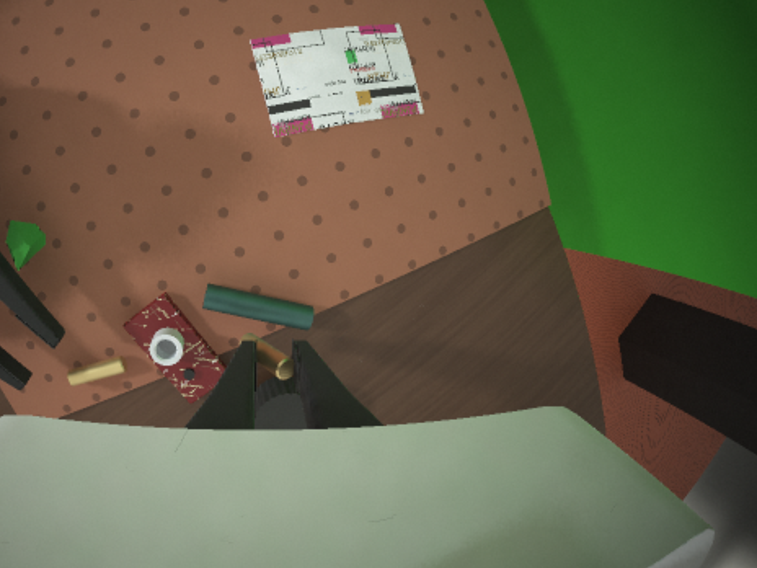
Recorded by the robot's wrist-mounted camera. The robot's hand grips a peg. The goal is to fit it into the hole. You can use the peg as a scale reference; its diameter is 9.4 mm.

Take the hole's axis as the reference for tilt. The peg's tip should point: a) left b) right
b
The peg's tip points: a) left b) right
a
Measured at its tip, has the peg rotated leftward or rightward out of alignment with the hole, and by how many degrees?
Leftward, 23°
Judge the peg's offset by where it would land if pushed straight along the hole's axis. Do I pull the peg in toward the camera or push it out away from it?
Push it out away from the camera, 10 mm.
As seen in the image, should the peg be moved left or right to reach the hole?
Left
